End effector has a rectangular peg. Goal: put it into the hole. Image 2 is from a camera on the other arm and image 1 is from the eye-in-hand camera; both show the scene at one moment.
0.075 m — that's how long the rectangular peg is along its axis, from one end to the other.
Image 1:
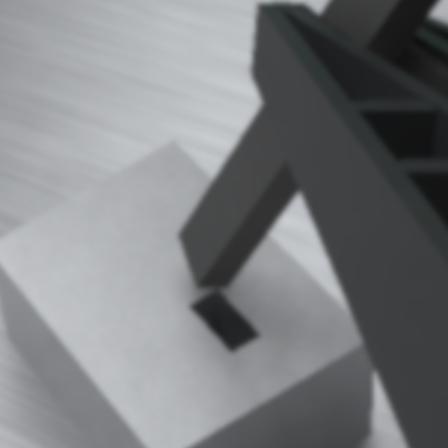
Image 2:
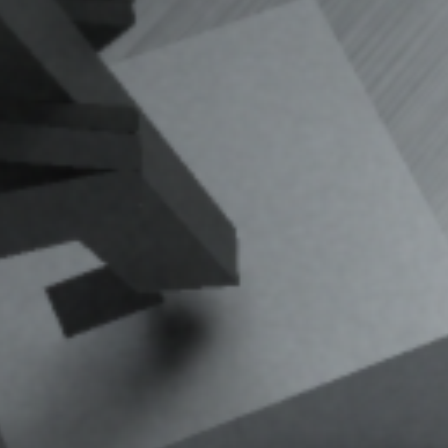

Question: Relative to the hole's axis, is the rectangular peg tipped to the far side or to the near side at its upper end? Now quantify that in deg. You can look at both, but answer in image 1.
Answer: near side, 5°
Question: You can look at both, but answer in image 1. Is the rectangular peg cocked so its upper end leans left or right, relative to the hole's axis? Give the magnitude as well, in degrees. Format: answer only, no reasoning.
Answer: right, 19°
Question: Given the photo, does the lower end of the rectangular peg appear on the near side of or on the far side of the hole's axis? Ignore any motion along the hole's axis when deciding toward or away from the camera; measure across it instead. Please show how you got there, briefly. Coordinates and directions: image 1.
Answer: Image 1: tip at (201, 262), hole at (224, 320)
Image 2: tip at (188, 262), hole at (104, 294)
Let g be the gap along the axis, d the offset away from image 1's camera, and s the offset to the right in image 1
s ≈ -1.9 mm
In image 1 it looks 6.7 mm out along the axis: 0.51 g + 0.86 d + 0.01 s = 6.7
In image 2 it looks 1.4 mm out along the axis: 0.48 g - 0.32 d - 0.82 s = 1.4
Solving: g = 3.5 mm, d = 5.7 mm
=> far side
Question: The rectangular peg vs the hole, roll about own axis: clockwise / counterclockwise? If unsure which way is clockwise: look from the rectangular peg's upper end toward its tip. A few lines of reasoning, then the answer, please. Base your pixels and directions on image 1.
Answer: Across its tip, its midline runs from (192, 235) to (211, 289)
Matched to the hole, that would run from (182, 237) to (220, 287)
So it's rolled about 22° clockwise
=> clockwise
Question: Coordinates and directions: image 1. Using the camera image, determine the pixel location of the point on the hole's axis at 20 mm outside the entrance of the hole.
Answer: (215, 226)
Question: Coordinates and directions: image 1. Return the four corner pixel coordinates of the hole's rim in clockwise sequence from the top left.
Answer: (188, 305), (217, 288), (261, 335), (231, 353)
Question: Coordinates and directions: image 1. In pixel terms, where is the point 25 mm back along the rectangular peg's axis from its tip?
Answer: (270, 163)
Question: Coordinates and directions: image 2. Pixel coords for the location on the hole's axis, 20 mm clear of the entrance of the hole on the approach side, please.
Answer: (85, 144)
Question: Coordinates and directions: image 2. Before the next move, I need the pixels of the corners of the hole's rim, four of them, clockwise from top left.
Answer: (43, 287), (142, 251), (165, 301), (65, 339)
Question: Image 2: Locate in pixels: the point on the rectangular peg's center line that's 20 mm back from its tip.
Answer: (128, 199)
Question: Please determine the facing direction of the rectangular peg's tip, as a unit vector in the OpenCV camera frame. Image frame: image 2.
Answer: [0.14, 0.27, 0.95]
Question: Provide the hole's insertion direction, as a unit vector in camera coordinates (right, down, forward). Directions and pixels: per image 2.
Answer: [-0.01, 0.55, 0.83]
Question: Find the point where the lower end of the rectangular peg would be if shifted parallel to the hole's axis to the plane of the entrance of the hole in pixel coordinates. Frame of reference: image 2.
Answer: (190, 286)
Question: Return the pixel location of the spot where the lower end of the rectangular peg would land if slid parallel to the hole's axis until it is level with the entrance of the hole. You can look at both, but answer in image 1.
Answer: (203, 278)
